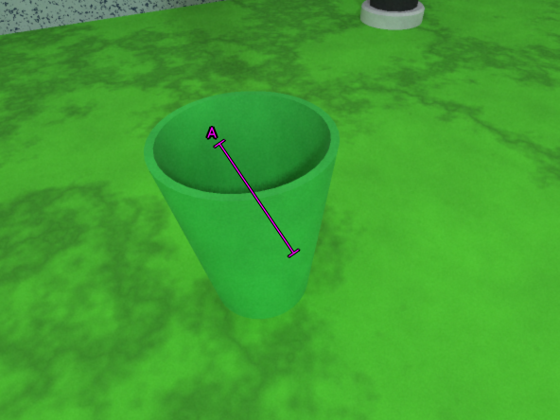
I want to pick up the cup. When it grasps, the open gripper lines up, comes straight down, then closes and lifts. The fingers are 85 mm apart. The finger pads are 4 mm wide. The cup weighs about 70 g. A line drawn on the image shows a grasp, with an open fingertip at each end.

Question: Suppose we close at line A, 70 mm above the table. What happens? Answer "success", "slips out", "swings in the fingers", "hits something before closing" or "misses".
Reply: success
